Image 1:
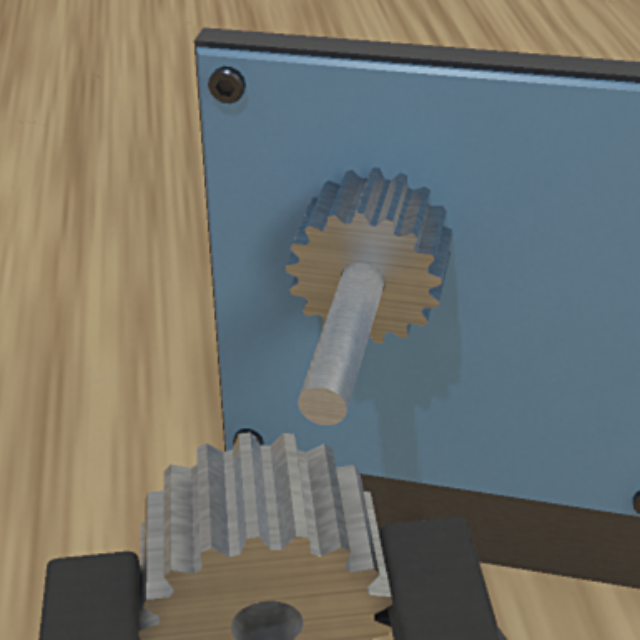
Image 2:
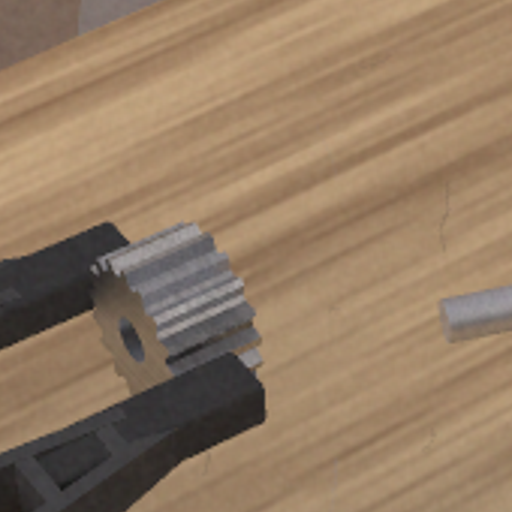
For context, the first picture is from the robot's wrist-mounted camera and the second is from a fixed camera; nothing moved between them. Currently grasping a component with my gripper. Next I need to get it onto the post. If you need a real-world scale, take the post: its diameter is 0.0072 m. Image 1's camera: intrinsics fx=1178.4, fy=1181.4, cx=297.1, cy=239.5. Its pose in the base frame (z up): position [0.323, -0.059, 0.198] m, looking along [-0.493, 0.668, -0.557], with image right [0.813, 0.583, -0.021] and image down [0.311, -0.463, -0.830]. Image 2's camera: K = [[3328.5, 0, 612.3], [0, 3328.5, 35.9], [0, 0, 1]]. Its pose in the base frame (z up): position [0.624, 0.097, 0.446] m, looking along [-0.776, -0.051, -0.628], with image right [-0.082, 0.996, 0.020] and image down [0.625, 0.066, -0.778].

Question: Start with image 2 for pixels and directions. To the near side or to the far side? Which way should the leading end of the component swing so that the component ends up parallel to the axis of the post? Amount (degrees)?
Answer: Near side, 14°

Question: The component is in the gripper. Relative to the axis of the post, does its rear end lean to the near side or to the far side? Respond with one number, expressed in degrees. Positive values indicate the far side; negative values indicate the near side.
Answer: -14

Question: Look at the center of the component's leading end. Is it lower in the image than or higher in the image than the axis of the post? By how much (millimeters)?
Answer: Higher, 10.0 mm

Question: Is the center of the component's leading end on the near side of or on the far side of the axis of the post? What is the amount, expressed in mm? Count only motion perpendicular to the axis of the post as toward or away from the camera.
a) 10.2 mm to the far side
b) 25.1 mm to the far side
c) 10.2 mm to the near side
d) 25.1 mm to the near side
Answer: c

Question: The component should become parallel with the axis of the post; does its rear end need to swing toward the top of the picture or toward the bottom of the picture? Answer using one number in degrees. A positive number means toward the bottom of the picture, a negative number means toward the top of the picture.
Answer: -12

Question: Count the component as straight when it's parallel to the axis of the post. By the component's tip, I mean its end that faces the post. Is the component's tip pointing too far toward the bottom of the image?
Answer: No
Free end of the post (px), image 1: (322, 406)
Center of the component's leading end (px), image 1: (257, 519)
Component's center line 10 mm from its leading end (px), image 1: (263, 588)
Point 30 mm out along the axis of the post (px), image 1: (271, 565)
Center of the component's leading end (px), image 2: (217, 301)
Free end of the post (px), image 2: (444, 321)
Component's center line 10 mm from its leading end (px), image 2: (159, 327)
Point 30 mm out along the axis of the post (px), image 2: (257, 359)
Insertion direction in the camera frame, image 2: [0.95, -0.18, 0.25]
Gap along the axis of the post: 35.6 mm
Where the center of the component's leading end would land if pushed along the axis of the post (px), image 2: (444, 256)
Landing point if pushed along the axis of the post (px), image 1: (323, 329)

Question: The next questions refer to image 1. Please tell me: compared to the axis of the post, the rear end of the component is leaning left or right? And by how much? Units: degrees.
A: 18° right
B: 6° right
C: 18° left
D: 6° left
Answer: A

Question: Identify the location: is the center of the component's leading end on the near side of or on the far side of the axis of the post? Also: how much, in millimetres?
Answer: Near side, 13.9 mm
